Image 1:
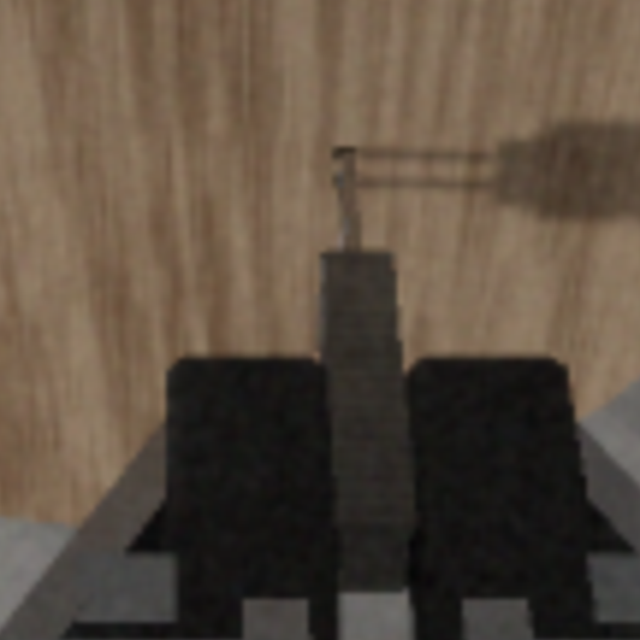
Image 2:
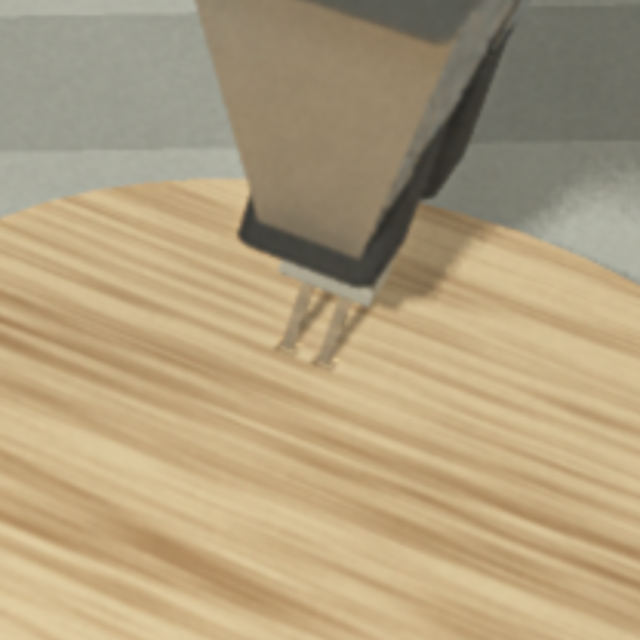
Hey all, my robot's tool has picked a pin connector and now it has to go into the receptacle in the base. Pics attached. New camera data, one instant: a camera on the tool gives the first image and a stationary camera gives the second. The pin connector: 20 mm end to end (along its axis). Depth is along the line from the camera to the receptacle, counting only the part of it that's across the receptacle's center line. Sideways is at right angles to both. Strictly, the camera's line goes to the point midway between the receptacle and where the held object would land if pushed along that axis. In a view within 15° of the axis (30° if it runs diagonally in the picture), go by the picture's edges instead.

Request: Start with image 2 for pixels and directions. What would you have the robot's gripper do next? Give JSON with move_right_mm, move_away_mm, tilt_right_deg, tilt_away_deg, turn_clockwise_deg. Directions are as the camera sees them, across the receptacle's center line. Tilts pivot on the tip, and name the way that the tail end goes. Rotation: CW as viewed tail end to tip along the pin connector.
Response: {"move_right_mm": 0.0, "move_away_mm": 0.0, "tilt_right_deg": 0, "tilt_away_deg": 0, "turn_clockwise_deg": 0}
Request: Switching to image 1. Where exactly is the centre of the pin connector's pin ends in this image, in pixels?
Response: [346, 170]
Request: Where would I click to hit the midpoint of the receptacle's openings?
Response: [346, 168]
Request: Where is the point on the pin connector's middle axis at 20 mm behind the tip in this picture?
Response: [372, 561]
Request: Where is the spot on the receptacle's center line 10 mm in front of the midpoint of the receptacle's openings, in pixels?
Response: [358, 346]
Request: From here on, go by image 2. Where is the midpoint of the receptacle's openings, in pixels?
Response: [306, 354]
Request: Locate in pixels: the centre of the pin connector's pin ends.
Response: [306, 352]
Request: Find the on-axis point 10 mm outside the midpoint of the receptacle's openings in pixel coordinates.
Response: [346, 237]
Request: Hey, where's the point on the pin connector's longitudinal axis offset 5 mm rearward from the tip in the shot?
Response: [325, 294]
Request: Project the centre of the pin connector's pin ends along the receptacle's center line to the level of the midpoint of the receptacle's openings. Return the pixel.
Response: [305, 353]
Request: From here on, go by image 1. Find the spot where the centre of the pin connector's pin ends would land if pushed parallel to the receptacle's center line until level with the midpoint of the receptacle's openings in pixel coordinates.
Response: [346, 168]
